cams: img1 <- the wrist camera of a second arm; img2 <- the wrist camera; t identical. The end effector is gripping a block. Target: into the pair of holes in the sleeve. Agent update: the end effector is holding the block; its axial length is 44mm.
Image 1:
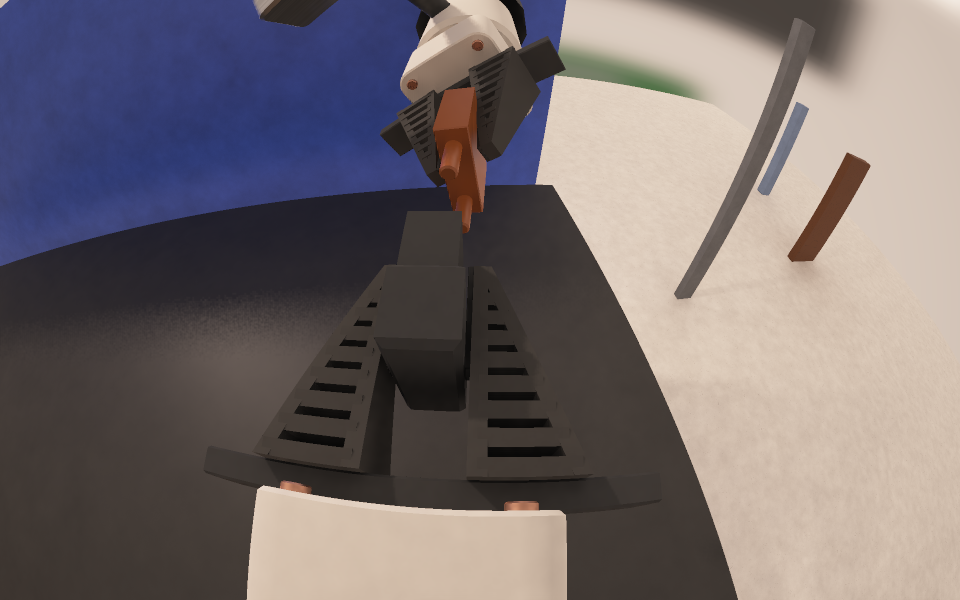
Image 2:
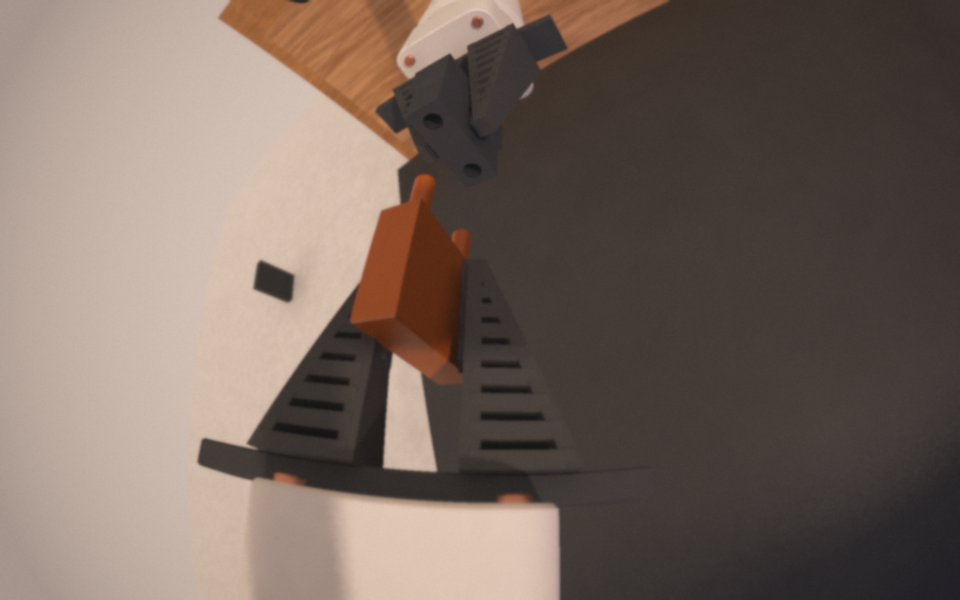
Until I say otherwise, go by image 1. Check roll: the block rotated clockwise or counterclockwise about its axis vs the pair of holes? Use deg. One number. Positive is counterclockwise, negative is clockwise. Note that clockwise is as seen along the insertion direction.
-8
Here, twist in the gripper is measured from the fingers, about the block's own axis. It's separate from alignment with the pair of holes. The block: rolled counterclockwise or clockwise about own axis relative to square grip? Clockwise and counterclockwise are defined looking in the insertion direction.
counterclockwise
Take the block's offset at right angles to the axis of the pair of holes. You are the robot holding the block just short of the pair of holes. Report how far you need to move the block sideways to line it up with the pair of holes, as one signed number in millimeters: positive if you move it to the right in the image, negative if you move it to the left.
-2.6 mm
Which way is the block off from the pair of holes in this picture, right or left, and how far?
Right, 2.6 mm
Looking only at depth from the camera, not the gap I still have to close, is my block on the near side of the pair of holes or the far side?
It's on the far side.
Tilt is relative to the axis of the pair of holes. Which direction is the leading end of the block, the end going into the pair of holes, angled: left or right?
left
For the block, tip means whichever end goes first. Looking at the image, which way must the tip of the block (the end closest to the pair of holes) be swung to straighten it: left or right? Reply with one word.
right
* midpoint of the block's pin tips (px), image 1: (455, 203)
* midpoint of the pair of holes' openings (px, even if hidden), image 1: (439, 260)
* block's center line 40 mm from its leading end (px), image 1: (466, 134)
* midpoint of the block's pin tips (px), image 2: (445, 209)
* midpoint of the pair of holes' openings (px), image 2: (453, 147)
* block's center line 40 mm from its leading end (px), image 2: (423, 340)
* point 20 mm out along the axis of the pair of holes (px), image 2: (447, 187)
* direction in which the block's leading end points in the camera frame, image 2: [0.07, -0.86, 0.51]
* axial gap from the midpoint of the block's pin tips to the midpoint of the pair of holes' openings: 24.9 mm
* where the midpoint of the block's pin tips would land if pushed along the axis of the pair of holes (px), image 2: (452, 156)
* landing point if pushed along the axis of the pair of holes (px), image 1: (449, 267)
